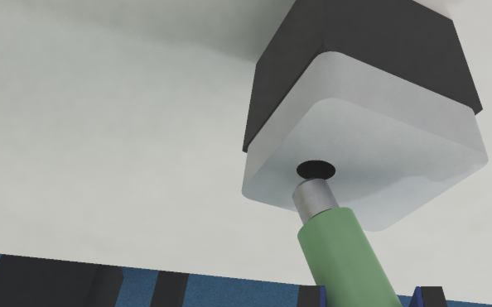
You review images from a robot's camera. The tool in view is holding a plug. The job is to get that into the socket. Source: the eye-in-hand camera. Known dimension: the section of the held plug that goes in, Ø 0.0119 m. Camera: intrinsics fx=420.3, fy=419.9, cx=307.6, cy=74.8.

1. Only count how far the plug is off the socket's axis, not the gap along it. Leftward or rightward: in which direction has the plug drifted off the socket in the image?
Leftward
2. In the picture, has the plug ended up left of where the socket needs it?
Yes
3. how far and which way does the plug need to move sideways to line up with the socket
2.5 mm right
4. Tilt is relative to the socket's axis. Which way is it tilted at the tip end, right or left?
left
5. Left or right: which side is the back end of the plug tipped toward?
Right
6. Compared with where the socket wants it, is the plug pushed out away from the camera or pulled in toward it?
Pushed out
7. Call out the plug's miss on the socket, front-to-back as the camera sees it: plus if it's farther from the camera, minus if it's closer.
+3.2 mm
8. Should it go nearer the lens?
Yes
